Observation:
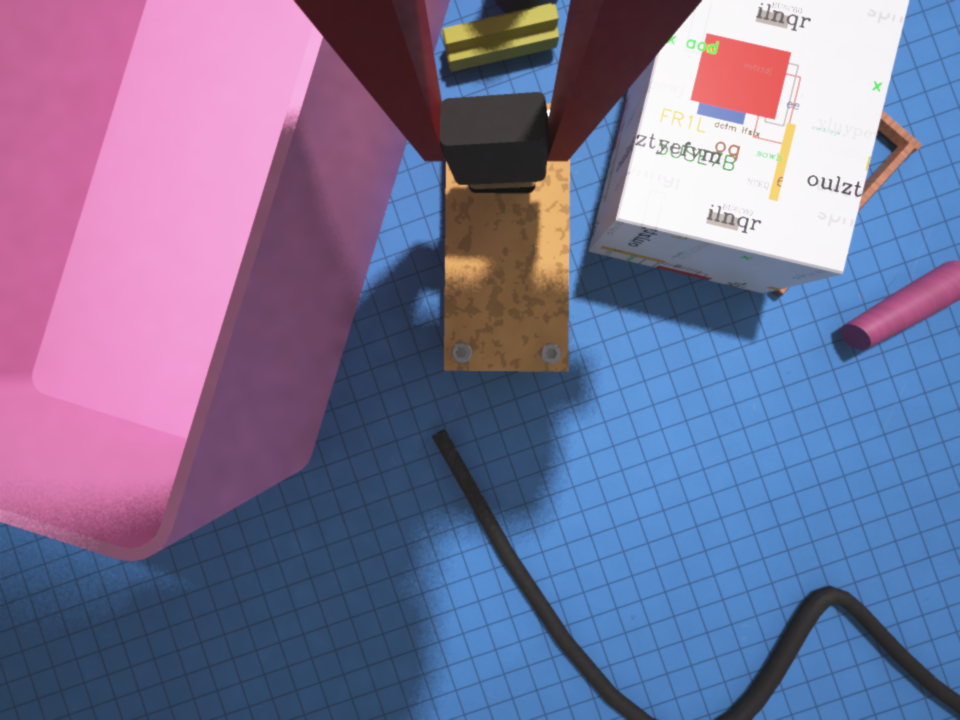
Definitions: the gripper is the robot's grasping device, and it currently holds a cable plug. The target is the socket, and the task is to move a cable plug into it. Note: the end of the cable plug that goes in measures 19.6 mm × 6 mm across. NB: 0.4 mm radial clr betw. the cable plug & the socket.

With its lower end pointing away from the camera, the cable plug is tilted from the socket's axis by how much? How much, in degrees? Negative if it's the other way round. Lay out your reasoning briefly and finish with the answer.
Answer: Lower end at [502, 178]
20 mm back along its center line: [496, 141]
If it were straight, that would be at [504, 141]
The difference has a component of 0.6 px towards the camera
At about 4.09 px/mm, that's 0.6 / 4.09 = 0.1 mm
Its back end leans asin(0.1 / 20) = 0° that way
=> 0
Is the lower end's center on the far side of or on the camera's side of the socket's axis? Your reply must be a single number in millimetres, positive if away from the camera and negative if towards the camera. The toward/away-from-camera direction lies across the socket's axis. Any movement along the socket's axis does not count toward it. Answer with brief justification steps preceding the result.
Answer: Lower end at [502, 178], socket at [502, 182]
Gap along the axis ≈ 4.8 mm
Pushed straight in, it lands at [502, 185]
Its miss has a component of 3.0 px towards the camera
Scale that way ≈ 3.26 px/mm
Offset = 3.0 / 3.26 = 0.9 mm
=> -0.9
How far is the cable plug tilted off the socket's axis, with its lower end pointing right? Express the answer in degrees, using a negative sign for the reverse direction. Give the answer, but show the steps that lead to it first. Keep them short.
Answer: Lower end at [502, 178]
20 mm back along its center line: [496, 141]
If it were straight, that would be at [504, 141]
The difference has a component of 8.4 px left
At about 4.1 px/mm, that's 8.4 / 4.1 = 2.0 mm
Its back end leans asin(2.0 / 20) = 6° that way, so its lower end points right
=> +6
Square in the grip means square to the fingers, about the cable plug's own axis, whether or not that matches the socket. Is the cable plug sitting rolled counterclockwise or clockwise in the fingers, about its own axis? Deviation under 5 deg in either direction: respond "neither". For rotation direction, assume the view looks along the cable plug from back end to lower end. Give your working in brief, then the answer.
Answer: Across its lower end, its midline runs from [469, 179] to [536, 176]
Square in the fingers, that would run from [469, 179] to [536, 176]
So it's rolled about 0°
=> neither
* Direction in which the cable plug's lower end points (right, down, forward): [0.12, 0.01, 0.99]
